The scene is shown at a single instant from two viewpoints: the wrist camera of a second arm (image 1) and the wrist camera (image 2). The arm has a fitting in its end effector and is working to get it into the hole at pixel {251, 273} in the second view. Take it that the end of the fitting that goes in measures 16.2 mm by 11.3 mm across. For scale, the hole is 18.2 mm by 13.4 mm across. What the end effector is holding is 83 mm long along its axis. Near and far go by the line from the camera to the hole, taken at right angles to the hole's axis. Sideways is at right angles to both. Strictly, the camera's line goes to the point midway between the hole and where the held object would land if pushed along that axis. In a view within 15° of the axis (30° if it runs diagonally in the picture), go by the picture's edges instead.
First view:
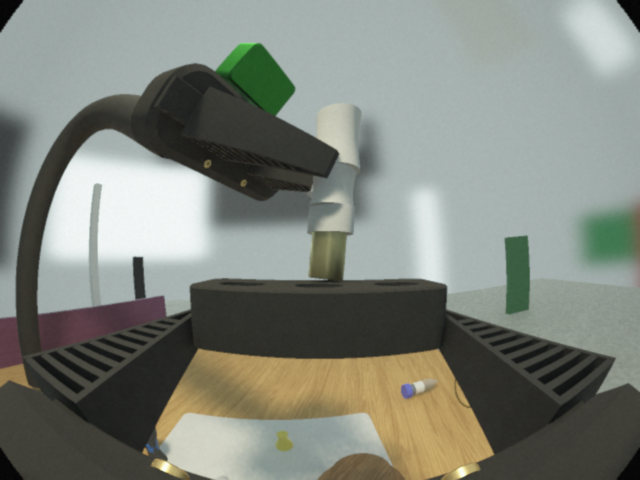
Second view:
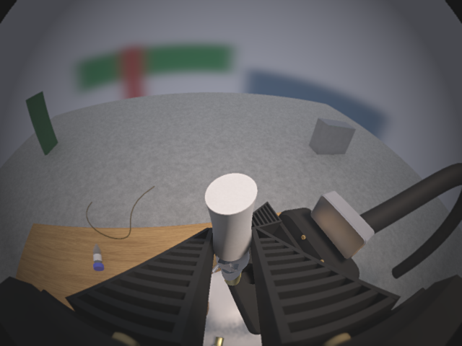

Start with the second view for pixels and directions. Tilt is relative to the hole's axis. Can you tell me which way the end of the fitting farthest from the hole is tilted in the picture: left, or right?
Left
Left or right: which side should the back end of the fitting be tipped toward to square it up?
Right
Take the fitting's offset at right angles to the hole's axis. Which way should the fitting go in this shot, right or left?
It should go right.
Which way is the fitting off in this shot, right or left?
It's off to the left.
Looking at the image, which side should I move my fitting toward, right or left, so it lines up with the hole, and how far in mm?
Right, 12 mm
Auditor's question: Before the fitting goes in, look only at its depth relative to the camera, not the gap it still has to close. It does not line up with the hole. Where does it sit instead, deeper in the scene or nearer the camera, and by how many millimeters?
Nearer the camera, 8 mm
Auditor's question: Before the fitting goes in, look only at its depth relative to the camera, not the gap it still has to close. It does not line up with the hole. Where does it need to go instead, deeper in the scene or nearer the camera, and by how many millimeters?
Deeper in the scene, 8 mm
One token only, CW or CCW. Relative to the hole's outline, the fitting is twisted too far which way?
CW
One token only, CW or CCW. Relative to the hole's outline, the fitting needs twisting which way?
CCW
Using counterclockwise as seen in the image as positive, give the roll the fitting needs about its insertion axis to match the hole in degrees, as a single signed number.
39
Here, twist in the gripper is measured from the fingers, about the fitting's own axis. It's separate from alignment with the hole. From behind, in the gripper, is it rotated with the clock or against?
with
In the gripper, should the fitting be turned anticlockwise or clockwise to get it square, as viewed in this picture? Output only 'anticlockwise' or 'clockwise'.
anticlockwise
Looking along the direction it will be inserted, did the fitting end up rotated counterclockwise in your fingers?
No
